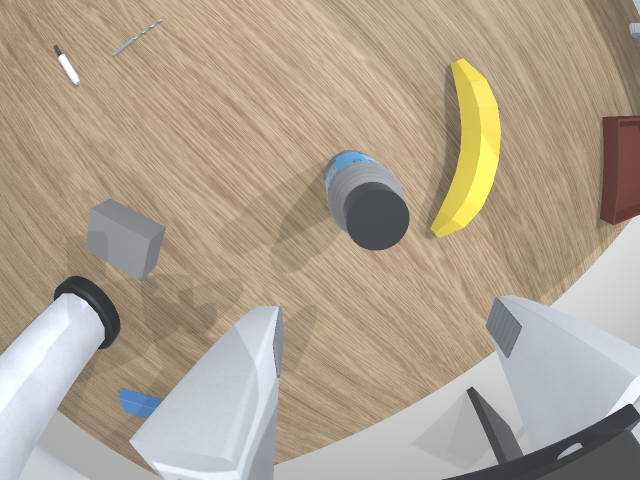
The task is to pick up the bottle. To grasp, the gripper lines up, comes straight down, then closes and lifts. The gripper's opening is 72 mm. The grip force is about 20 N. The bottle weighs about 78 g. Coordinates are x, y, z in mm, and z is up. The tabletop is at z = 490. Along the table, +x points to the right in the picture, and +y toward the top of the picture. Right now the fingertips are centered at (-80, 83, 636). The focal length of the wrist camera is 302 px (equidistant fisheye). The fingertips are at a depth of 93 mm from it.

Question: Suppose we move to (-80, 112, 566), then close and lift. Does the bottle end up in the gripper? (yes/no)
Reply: yes

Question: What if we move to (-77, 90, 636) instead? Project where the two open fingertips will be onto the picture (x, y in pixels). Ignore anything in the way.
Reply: (289, 304) and (500, 294)

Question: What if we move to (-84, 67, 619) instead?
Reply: (278, 327) and (453, 320)

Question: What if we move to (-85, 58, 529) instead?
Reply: (292, 251) and (398, 249)

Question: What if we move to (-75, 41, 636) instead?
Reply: (303, 401) and (470, 386)
